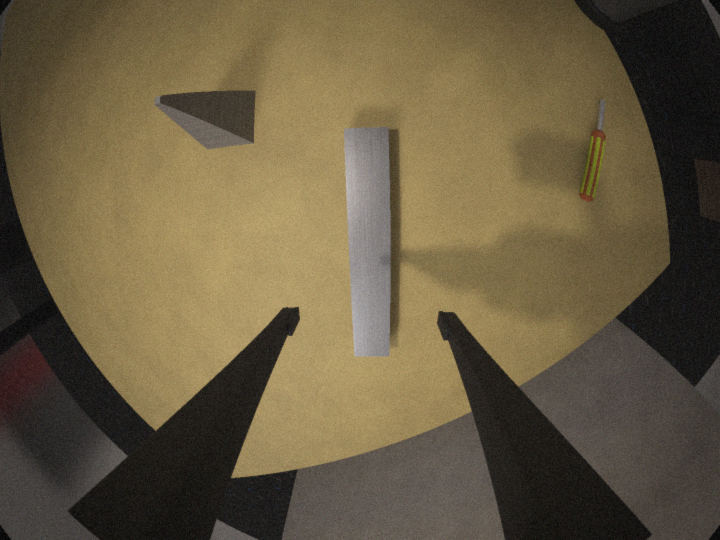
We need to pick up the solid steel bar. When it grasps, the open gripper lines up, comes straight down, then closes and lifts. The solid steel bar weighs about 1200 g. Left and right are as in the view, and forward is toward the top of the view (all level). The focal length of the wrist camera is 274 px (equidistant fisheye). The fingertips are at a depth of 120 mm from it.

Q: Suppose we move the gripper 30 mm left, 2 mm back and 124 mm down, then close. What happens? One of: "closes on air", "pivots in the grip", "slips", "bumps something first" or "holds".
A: bumps something first
